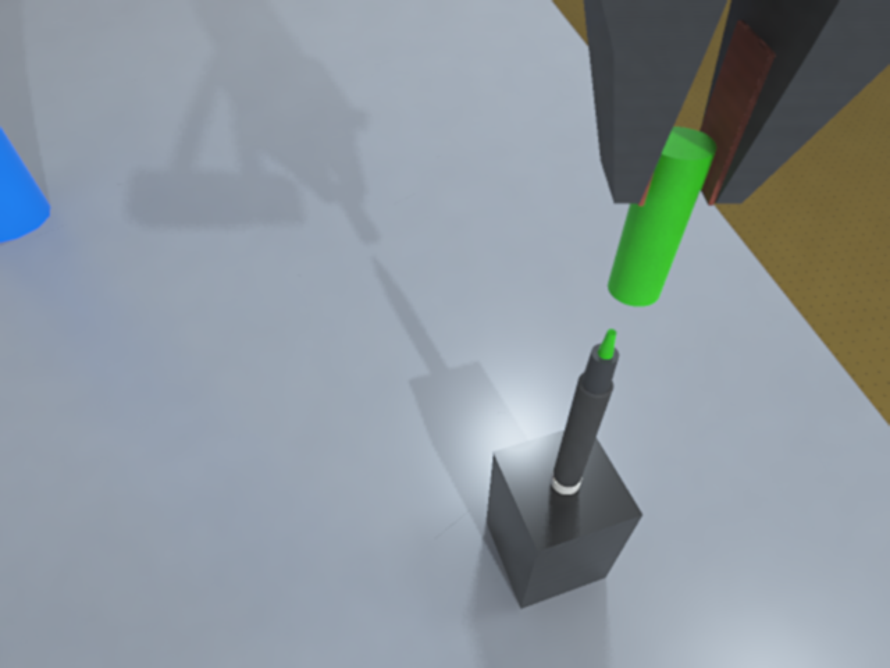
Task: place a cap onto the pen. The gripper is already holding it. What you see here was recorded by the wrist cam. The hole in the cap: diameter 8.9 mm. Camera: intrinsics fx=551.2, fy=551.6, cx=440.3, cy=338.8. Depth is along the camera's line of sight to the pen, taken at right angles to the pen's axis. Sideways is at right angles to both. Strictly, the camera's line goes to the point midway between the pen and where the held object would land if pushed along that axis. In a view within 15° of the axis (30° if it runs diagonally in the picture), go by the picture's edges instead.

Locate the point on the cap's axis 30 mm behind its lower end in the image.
(670, 178)
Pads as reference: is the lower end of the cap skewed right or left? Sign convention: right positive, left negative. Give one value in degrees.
0
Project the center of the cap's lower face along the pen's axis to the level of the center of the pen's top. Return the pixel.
(623, 320)
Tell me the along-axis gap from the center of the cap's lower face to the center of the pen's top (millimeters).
11 mm
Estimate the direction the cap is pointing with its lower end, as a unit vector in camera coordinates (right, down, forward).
[0.02, 0.67, 0.74]
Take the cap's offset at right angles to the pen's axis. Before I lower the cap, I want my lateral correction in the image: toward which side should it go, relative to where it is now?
The left.
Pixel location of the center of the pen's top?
(612, 332)
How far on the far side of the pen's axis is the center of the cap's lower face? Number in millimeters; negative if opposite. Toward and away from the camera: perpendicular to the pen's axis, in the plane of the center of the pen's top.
5
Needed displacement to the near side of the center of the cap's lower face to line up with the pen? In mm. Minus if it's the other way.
5
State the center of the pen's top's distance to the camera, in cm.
14.4 cm
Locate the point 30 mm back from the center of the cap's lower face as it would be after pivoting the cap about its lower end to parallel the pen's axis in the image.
(670, 178)
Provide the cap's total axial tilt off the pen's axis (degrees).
0 deg
